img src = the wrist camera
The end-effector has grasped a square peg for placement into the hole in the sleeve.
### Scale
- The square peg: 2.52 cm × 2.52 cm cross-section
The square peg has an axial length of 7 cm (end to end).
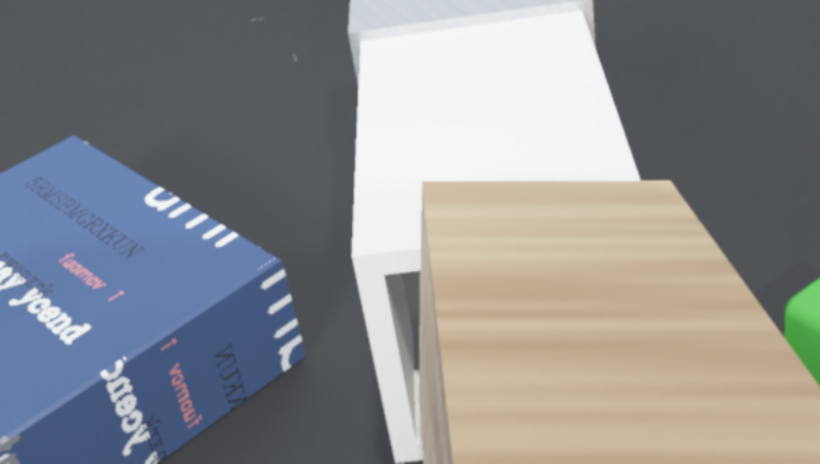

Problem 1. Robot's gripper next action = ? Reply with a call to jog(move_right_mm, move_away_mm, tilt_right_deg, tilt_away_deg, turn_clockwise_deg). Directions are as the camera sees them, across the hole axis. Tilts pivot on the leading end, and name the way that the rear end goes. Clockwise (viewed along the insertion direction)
jog(-3.7, 11.8, -3, 13, -9)
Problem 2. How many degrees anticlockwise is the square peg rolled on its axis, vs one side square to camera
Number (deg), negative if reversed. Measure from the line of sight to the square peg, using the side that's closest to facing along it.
-18
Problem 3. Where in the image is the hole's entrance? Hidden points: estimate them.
(514,350)
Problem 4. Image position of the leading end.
(538,289)
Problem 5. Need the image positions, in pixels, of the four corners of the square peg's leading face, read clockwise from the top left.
(430,186), (657,186), (641,387), (427,386)
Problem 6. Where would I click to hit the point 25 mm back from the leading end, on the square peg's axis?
(579,417)
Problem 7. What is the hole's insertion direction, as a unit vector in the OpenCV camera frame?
[0.02, -0.53, 0.85]
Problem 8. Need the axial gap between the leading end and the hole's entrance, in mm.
4.0 mm
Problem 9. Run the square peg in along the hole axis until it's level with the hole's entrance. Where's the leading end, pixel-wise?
(534,266)
